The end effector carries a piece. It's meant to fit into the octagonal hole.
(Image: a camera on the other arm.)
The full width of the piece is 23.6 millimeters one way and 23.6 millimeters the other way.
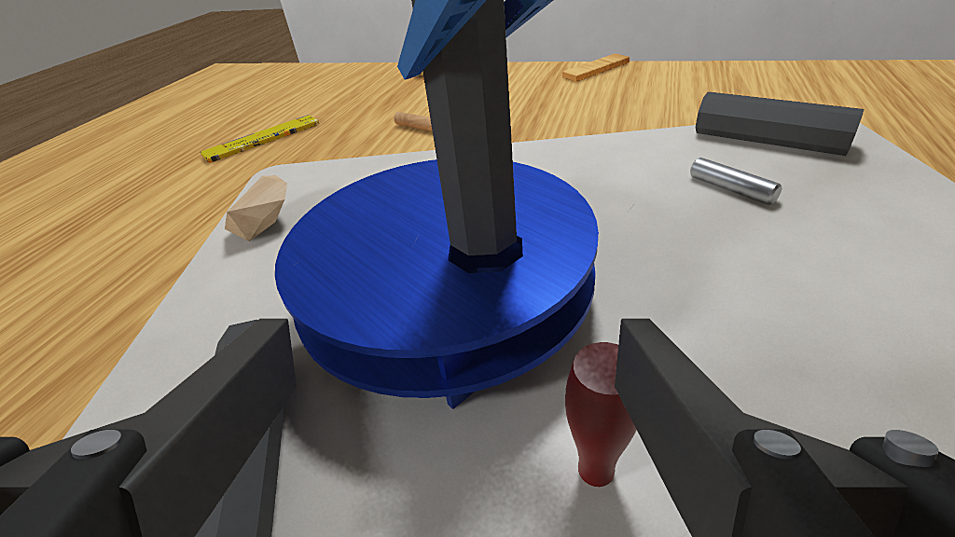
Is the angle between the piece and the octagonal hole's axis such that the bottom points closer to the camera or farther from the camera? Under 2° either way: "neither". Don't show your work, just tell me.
neither

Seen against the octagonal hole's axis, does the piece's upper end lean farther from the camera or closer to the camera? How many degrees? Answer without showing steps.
0°

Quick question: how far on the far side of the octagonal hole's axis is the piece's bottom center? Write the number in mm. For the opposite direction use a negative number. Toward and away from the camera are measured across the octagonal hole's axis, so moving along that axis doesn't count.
0
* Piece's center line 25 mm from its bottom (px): (477, 172)
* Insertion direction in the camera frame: [0.10, 0.77, 0.62]
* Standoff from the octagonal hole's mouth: 6 mm
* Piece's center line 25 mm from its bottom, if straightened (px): (477, 173)
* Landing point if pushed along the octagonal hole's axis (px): (485, 248)
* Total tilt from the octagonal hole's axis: 0°
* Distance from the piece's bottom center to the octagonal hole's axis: 0 mm
